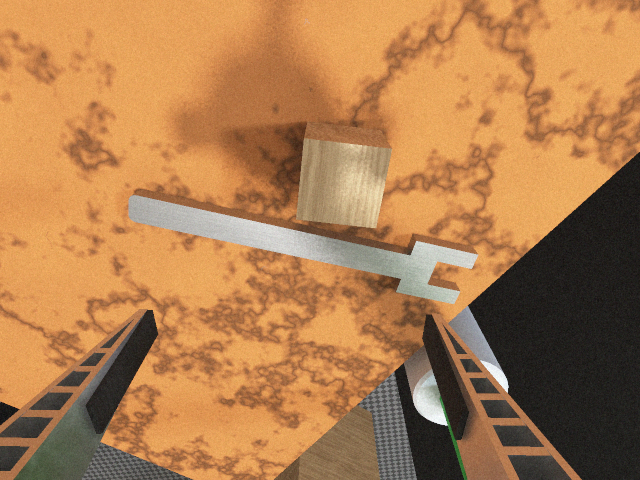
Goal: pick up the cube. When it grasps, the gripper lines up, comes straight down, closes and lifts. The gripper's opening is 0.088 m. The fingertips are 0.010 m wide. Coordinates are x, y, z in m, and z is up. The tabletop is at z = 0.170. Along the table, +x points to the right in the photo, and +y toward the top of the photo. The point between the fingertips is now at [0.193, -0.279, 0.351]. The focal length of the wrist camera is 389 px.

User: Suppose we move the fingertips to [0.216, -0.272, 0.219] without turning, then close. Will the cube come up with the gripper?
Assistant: Yes.

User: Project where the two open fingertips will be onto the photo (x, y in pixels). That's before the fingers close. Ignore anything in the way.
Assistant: [272, 175] and [413, 177]

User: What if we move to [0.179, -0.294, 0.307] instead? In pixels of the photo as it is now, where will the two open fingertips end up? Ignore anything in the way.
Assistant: [169, 283] and [365, 287]

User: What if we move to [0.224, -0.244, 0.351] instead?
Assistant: [238, 223] and [546, 228]
